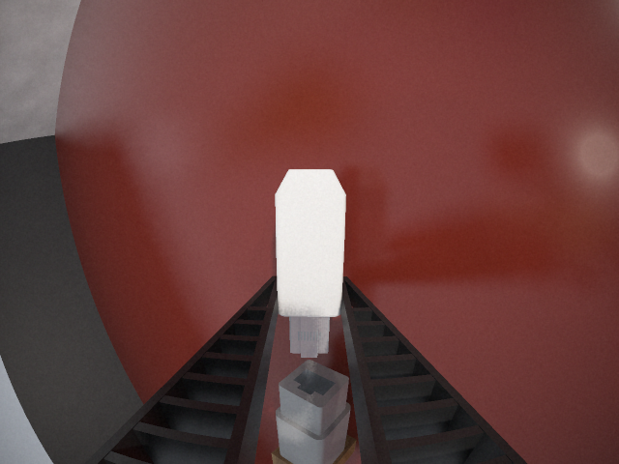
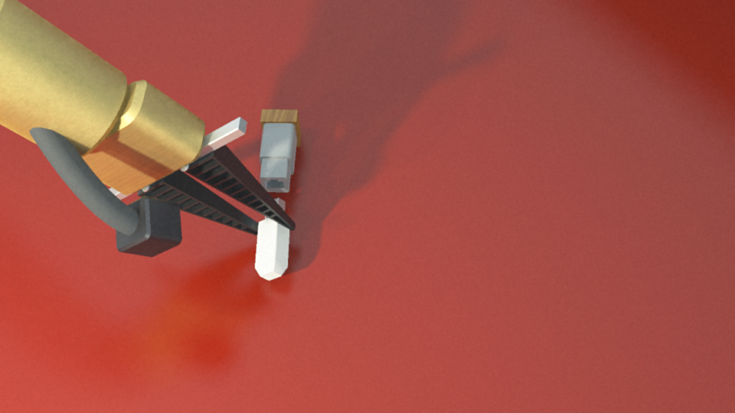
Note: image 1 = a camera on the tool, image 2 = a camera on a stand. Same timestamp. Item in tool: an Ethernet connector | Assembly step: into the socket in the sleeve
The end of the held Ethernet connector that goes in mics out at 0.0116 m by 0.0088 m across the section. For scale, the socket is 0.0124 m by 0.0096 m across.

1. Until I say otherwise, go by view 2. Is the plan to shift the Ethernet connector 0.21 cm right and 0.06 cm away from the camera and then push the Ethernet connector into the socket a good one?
No. That move goes the wrong way. Swing the Ethernet connector's rear end 2° left, pivoting on its leading end. Turn it 36° clockwise, as seen from its rear end. Move the Ethernet connector 0.21 cm left and 0.06 cm away from the camera. Then guide it straight in.
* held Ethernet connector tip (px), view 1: [309, 347]
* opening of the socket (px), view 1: [314, 381]
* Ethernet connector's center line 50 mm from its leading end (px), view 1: [310, 186]
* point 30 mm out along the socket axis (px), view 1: [315, 308]
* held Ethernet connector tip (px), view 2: [275, 202]
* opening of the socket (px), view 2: [274, 184]
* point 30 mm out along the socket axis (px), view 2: [270, 222]
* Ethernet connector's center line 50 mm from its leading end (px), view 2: [271, 269]
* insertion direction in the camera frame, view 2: [0.02, -0.84, 0.55]
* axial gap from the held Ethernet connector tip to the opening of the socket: 1.45 cm
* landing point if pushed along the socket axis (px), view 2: [277, 184]
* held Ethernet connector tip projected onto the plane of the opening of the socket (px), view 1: [308, 379]
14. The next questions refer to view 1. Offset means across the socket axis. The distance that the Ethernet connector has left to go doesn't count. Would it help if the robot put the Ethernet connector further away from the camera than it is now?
No
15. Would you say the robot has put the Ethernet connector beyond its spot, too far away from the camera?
Yes
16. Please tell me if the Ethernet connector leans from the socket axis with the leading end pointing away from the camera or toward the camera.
toward
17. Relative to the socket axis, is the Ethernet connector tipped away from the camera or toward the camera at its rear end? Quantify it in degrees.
away, 3°
